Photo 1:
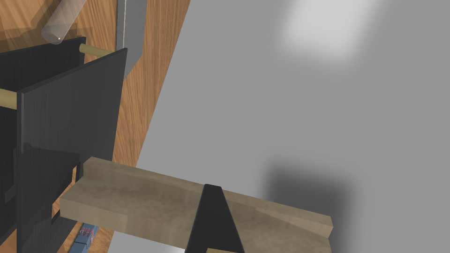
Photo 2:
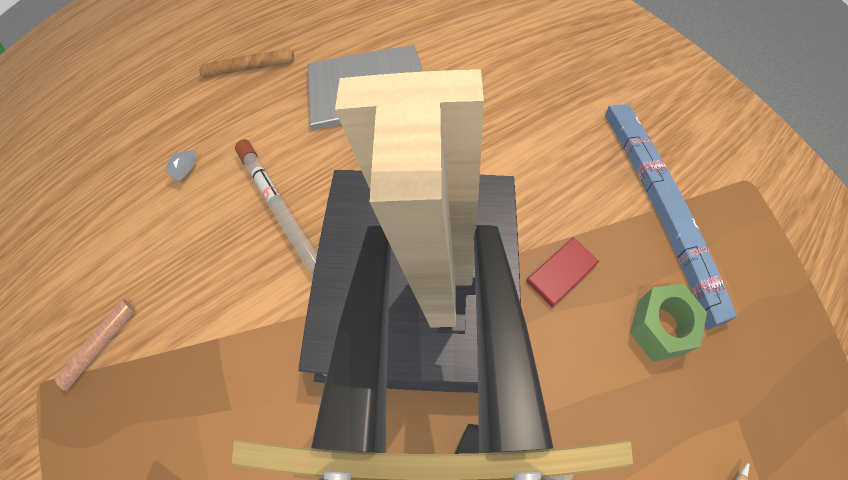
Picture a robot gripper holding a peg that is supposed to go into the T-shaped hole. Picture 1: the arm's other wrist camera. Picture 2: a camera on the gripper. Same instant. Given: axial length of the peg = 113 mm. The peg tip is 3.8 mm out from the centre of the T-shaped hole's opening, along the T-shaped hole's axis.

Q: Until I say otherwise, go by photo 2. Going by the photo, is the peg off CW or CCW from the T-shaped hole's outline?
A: It's off 3° CCW.

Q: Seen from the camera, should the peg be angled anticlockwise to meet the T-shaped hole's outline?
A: No

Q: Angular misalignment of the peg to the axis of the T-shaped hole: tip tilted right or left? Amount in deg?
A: right, 3°

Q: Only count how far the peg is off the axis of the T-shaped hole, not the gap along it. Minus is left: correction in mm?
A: 3.8 mm

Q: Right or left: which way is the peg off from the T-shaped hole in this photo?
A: It's off to the left.

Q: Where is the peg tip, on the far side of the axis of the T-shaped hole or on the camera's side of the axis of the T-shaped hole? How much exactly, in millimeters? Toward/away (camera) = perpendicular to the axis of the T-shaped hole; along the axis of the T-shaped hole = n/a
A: far side, 0.9 mm

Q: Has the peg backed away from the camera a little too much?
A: Yes

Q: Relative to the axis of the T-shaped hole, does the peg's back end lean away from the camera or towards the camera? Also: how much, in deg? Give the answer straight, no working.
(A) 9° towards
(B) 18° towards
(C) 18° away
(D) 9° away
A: A

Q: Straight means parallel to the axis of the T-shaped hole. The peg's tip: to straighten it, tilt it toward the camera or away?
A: Toward, by 9°.

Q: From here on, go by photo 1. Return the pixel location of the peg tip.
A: (76, 190)

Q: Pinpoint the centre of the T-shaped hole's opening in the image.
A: (66, 197)

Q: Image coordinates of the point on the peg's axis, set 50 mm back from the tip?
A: (184, 218)

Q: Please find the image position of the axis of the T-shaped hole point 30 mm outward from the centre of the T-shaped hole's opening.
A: (133, 210)

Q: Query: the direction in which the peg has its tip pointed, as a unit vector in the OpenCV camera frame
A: [-0.97, -0.23, 0.05]

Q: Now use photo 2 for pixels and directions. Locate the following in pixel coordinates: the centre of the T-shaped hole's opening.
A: (452, 304)

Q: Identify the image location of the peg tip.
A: (442, 298)

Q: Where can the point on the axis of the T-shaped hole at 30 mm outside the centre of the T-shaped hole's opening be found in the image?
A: (455, 273)

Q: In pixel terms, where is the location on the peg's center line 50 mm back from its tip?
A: (434, 259)

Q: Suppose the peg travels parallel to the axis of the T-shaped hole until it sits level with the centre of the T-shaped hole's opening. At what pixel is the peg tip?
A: (442, 301)

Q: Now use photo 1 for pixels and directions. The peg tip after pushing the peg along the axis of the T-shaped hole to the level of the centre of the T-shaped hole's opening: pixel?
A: (68, 188)

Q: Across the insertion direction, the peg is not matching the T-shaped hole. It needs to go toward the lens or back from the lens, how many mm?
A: Back from the lens, 1.6 mm.
